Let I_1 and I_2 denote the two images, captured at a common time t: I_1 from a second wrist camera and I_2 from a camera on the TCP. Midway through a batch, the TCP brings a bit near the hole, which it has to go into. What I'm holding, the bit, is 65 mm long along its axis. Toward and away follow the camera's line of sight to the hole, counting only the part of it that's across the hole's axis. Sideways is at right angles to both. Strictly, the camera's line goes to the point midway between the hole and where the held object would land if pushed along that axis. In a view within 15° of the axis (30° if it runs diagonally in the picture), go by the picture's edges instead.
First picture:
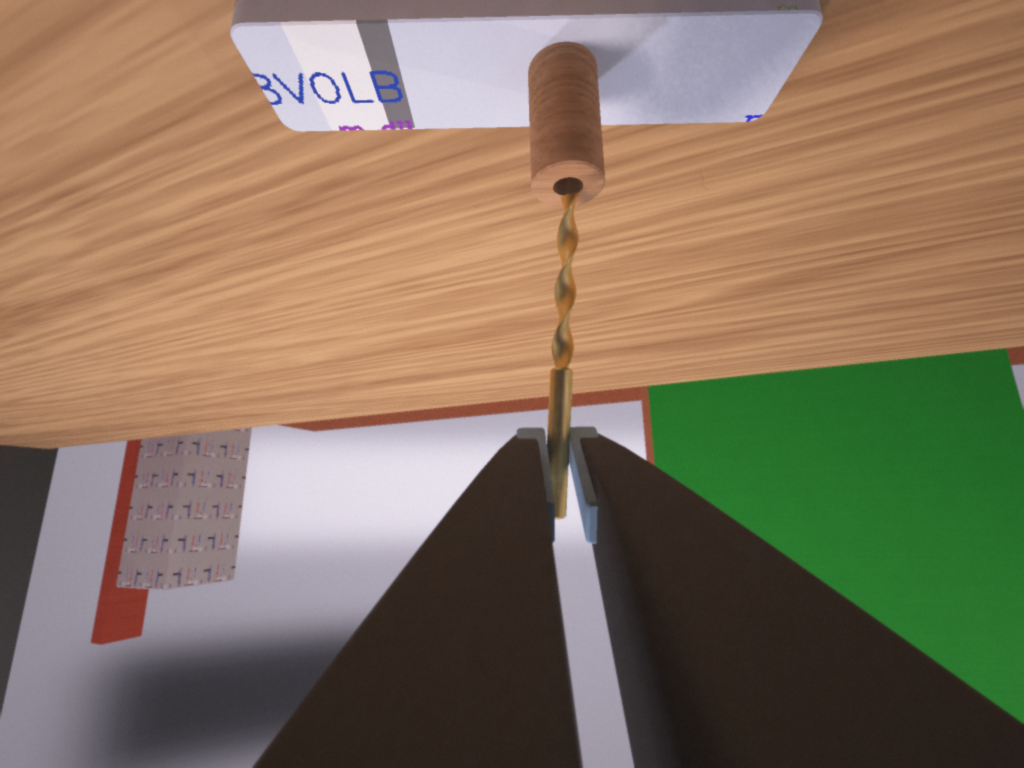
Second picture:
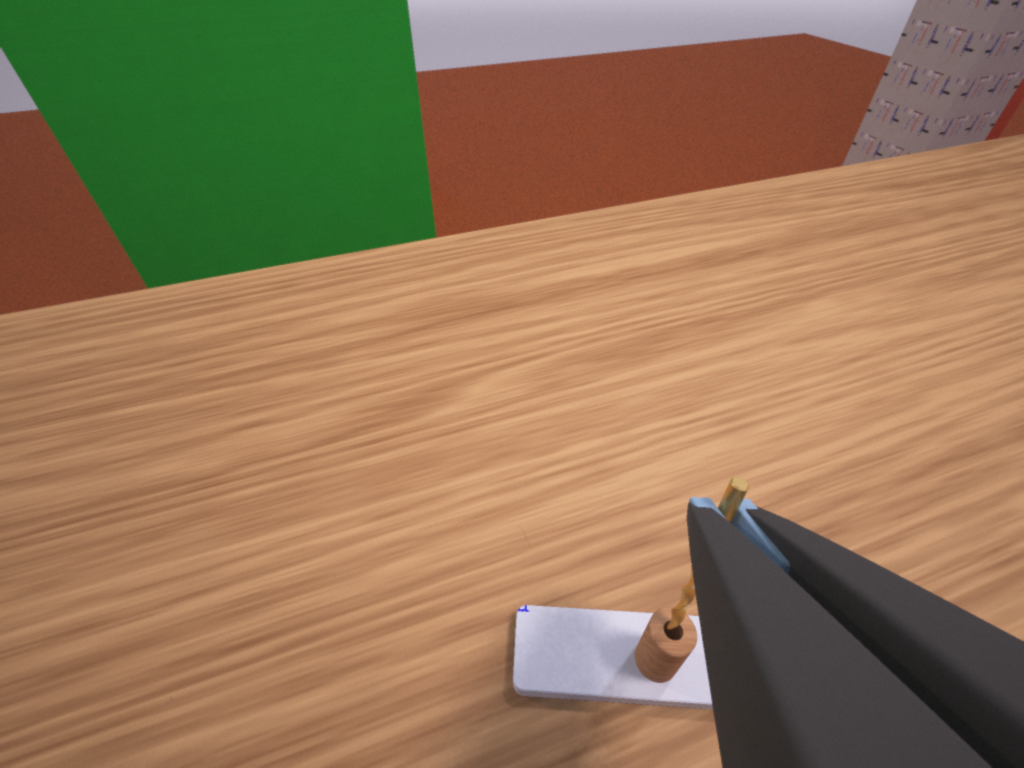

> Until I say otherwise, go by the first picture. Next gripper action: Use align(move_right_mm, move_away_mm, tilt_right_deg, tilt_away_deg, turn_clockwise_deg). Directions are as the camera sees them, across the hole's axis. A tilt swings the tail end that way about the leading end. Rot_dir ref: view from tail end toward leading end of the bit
align(-0.3, -1.2, 5, -9, 0)
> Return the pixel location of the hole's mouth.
[568, 186]
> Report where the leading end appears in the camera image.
[569, 196]
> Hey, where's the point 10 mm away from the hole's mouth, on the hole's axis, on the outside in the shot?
[570, 230]
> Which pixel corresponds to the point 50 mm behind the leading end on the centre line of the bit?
[558, 441]
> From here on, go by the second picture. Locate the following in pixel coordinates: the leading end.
[672, 624]
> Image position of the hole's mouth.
[673, 630]
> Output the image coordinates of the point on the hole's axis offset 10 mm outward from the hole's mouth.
[680, 618]
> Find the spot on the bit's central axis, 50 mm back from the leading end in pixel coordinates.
[721, 521]
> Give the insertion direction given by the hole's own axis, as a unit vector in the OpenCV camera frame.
[0.01, 0.71, 0.70]
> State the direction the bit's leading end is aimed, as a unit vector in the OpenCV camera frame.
[-0.07, 0.82, 0.57]
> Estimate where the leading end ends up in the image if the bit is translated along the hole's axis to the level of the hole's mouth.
[671, 626]
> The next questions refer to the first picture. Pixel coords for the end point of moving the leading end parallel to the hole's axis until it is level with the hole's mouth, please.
[569, 190]
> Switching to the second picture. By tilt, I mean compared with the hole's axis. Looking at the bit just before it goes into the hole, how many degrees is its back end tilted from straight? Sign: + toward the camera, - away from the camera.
-10°
